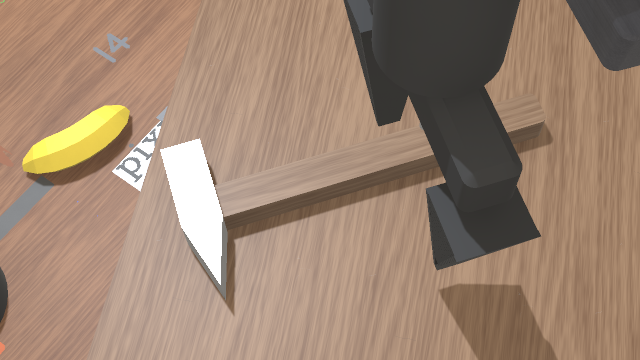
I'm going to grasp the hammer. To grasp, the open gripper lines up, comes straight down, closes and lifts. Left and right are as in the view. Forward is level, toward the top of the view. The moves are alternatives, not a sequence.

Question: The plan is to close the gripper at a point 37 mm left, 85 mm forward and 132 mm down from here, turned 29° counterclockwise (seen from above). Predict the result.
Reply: It swings in the fingers, since they grip too far from its center of mass.

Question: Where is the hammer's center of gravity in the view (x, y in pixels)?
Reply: (222, 201)

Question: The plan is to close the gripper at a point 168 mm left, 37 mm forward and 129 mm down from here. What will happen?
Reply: The fingers miss it, and close on air.
